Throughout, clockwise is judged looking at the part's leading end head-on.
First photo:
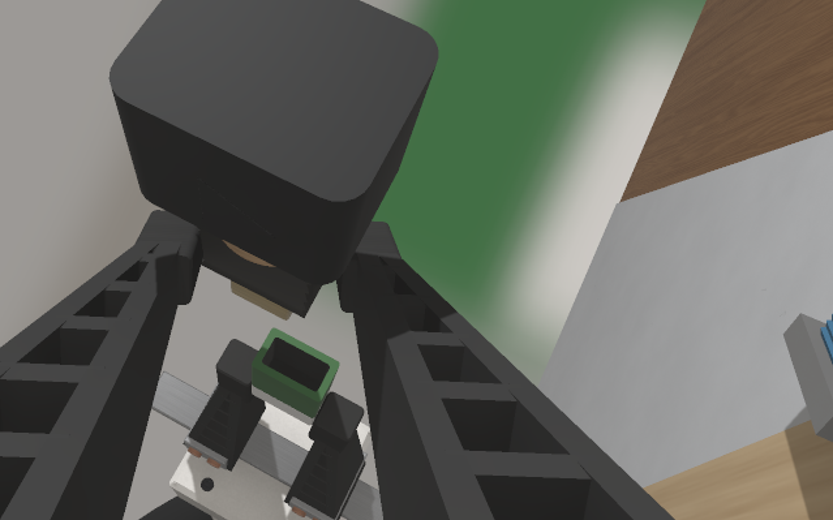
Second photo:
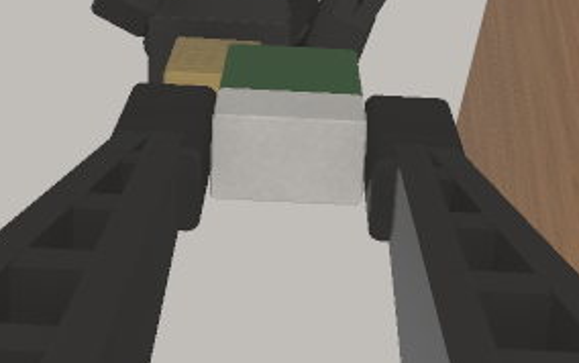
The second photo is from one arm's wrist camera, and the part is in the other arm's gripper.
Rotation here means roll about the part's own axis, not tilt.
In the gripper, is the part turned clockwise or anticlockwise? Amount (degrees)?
anticlockwise, 26 deg
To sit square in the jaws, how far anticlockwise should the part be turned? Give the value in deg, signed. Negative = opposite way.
-26
